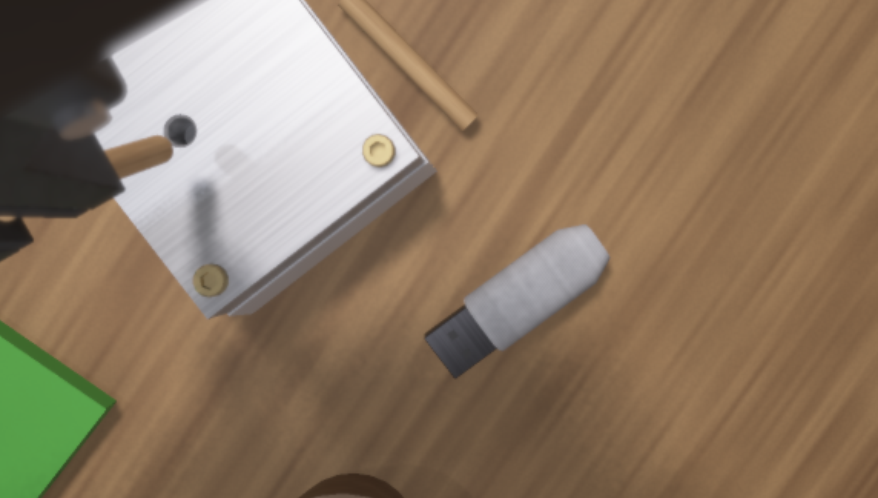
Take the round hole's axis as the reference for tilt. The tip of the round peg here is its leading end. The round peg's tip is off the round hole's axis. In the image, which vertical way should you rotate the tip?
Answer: Down
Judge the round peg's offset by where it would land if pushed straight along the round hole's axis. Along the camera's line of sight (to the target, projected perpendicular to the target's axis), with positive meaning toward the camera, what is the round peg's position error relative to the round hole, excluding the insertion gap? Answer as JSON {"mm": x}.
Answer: {"mm": 4.0}
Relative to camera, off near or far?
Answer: Near
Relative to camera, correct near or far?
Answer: Far
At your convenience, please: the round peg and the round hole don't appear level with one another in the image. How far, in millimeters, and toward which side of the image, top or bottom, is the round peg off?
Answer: Toward the bottom, 4.3 mm
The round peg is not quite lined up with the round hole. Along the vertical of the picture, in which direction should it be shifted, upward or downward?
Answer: Upward
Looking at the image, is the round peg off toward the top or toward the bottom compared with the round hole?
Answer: It's off toward the bottom of the image.
